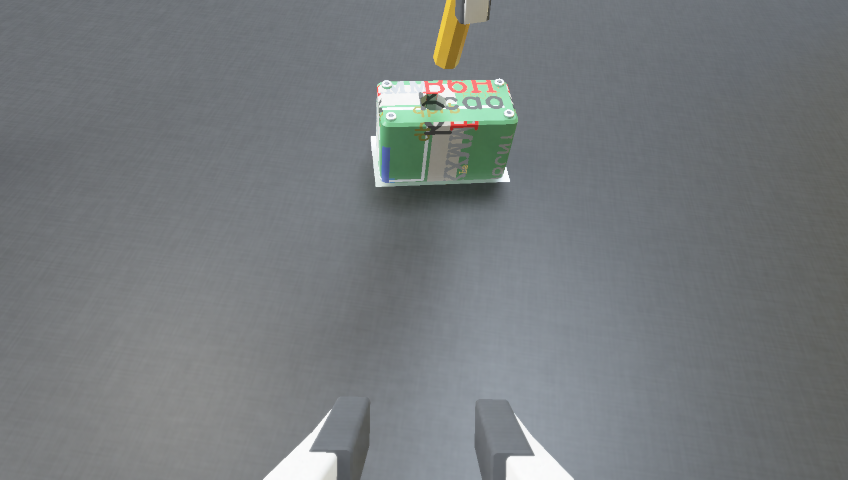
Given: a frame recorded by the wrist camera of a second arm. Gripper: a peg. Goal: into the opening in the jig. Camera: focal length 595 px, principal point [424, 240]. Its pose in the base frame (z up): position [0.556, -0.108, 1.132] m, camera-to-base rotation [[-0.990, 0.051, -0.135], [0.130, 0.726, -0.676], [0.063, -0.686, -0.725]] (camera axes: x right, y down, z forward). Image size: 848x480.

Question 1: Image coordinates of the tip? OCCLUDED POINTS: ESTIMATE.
[445, 61]
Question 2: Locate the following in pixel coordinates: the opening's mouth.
[433, 101]
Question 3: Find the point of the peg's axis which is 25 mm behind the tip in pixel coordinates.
[455, 22]
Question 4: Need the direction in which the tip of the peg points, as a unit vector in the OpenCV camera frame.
[-0.17, 0.50, 0.85]
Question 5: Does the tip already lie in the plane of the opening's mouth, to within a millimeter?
no
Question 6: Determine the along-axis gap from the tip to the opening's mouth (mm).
27 mm
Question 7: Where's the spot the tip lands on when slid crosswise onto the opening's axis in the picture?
[438, 61]
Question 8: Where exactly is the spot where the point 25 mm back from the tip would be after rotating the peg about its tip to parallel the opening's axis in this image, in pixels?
[451, 18]
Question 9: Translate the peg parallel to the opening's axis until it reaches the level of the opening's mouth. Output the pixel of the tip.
[440, 101]
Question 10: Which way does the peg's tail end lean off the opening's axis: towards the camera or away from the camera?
towards
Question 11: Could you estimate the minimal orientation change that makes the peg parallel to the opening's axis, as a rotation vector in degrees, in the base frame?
[7, 4, 0]
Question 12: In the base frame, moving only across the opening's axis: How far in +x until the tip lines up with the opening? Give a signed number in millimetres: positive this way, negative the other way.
4
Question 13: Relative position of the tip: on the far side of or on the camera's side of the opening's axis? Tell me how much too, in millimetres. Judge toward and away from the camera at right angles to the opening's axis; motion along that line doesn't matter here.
far side, 1 mm
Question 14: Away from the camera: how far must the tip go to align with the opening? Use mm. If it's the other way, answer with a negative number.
-1
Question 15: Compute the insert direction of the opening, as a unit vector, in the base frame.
[0.00, -0.11, -0.99]
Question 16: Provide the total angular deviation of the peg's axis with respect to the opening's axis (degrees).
8°
